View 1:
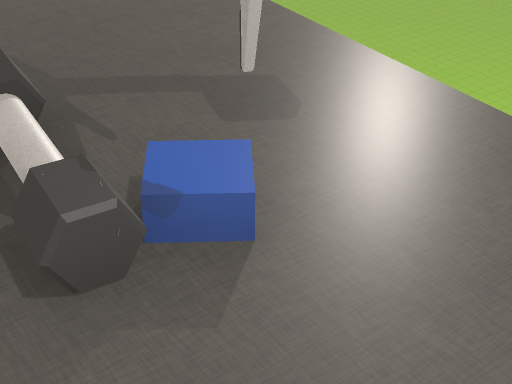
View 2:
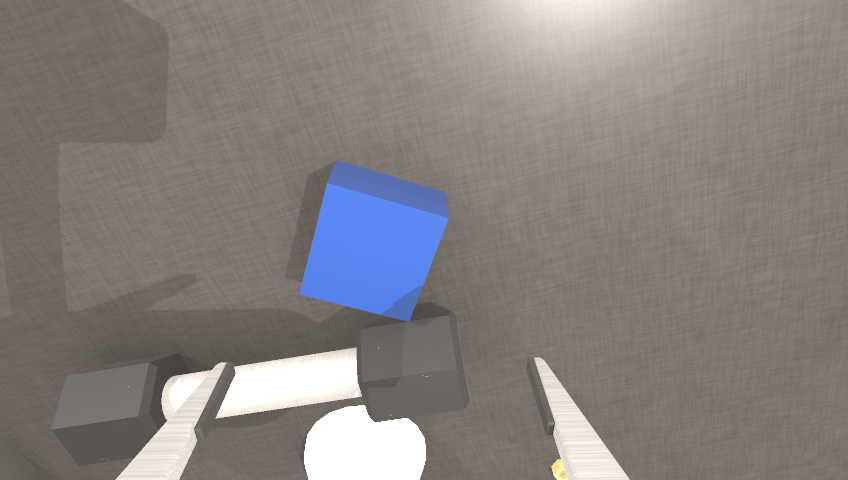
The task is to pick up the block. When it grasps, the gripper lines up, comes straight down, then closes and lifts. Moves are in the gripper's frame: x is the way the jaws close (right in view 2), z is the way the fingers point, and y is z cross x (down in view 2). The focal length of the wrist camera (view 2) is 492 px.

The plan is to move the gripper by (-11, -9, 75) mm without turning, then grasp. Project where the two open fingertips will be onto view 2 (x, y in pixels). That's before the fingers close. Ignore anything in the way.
(262, 225) and (464, 223)

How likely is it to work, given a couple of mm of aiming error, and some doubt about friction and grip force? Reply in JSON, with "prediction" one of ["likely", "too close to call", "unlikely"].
{"prediction": "too close to call"}
